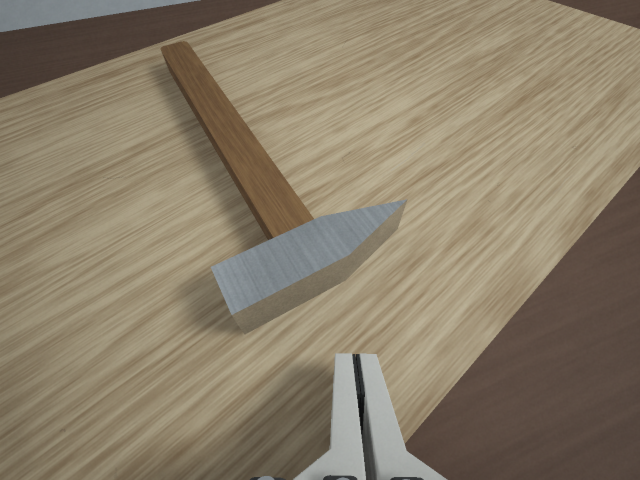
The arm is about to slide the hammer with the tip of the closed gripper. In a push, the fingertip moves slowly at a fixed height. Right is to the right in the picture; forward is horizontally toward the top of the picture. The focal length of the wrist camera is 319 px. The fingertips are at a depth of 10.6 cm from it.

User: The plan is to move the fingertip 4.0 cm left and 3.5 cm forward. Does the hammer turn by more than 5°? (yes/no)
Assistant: yes
